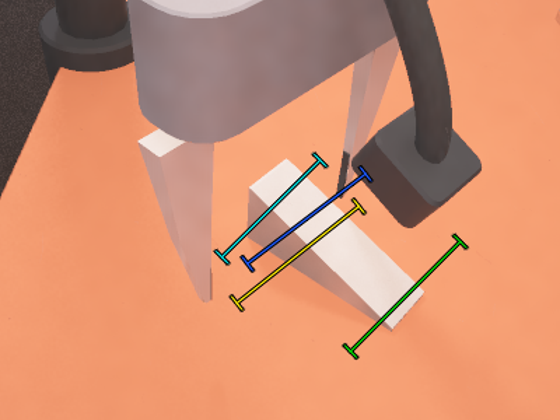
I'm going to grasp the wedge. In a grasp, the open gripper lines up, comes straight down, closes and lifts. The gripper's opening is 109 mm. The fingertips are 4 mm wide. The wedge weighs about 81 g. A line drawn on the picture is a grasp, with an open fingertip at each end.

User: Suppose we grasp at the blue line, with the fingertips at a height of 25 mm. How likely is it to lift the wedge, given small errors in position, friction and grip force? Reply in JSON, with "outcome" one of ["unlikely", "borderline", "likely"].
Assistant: {"outcome": "likely"}
